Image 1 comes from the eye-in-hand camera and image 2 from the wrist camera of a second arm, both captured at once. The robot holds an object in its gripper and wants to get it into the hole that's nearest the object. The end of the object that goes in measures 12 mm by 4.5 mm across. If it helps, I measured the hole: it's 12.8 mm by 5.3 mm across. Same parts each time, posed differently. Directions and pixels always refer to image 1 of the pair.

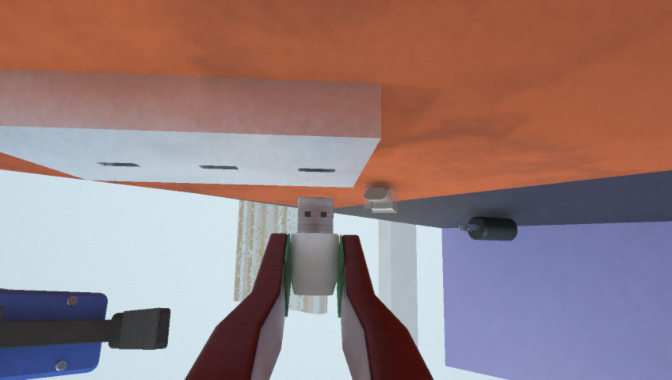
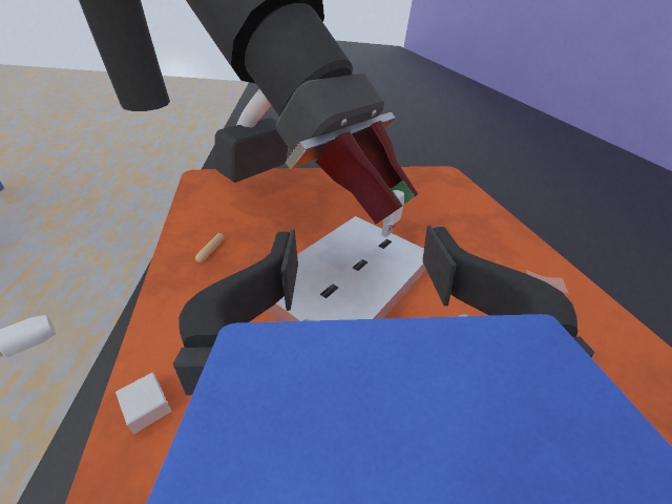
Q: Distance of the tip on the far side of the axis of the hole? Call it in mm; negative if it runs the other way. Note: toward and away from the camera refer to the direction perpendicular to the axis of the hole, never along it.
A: 0.0
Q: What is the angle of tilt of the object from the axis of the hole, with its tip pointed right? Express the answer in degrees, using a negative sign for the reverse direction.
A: 0
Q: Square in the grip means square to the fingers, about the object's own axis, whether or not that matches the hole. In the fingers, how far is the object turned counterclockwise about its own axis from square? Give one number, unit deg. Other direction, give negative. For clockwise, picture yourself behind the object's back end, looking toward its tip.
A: 0
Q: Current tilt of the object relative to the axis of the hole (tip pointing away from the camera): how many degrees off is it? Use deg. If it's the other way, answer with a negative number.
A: 0
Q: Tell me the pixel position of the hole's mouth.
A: [316, 170]

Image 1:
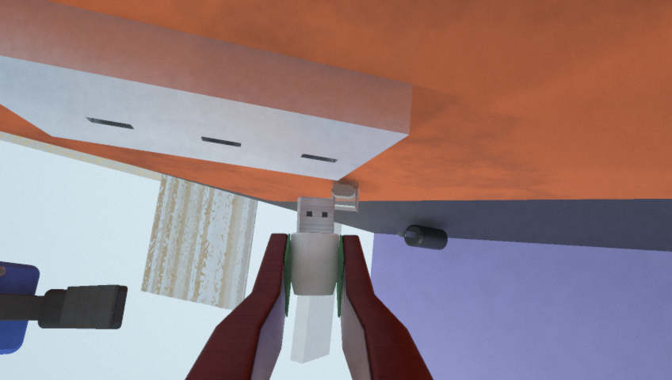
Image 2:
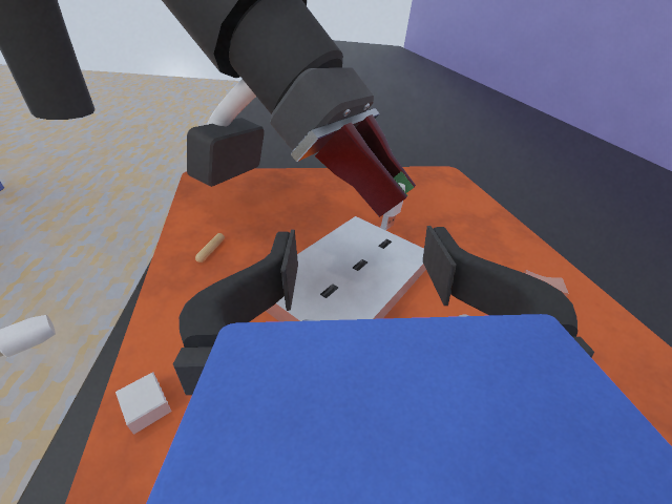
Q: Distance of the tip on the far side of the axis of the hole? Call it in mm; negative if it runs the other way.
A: -1.6
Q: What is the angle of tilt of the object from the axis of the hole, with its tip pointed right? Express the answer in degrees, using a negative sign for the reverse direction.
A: -5
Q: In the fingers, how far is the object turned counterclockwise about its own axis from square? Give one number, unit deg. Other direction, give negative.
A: -13
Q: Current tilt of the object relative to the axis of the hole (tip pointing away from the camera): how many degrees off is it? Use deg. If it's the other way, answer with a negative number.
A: 0
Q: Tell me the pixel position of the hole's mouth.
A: [319, 158]

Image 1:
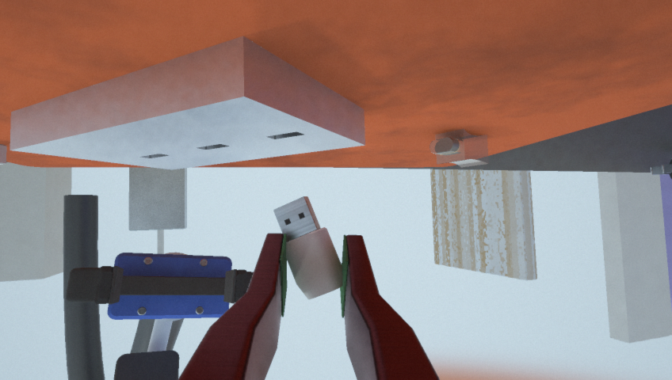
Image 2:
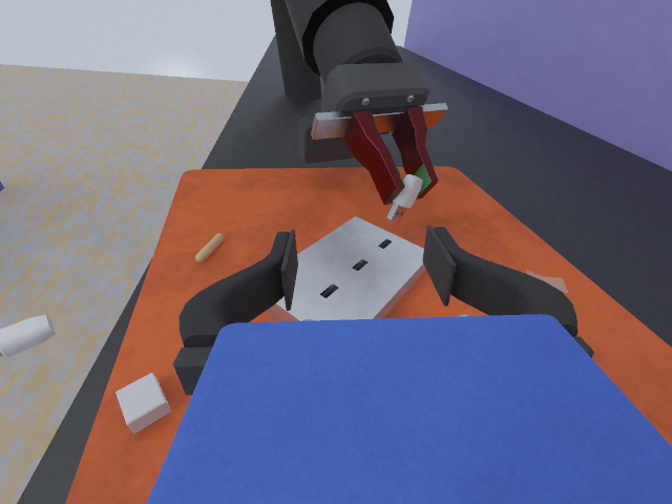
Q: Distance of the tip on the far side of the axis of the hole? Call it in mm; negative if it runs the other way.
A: 1.6
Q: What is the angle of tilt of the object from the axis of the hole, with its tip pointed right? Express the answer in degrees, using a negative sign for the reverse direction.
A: -20
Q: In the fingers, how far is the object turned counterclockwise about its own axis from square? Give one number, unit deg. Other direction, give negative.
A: 17
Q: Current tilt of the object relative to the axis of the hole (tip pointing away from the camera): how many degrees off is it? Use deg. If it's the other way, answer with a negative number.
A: 5
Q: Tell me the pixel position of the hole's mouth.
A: [285, 135]
